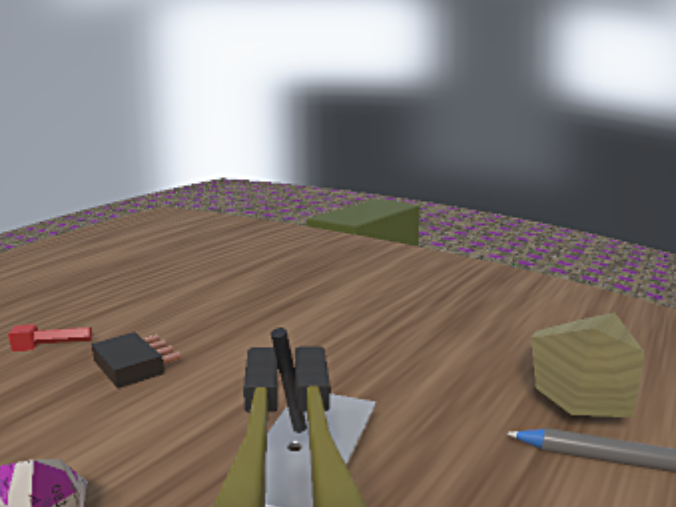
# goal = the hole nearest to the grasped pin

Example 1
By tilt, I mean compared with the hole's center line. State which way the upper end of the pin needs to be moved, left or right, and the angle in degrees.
Right, 9 degrees
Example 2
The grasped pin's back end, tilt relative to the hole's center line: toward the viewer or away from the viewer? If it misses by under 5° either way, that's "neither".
Toward
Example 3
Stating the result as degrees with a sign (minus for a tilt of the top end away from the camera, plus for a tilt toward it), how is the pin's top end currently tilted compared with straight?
+10°
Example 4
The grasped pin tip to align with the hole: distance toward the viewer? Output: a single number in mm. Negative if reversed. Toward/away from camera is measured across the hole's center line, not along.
-2.7
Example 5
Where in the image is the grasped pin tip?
[299, 427]
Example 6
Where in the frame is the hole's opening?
[294, 446]
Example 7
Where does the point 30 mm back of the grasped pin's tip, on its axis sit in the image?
[282, 349]
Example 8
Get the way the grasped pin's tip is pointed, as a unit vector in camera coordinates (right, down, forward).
[0.18, 0.78, 0.60]
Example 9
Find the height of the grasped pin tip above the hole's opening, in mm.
8.9 mm
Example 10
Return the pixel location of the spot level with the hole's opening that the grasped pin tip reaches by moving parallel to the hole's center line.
[300, 451]
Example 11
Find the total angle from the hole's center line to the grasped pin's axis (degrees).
13°
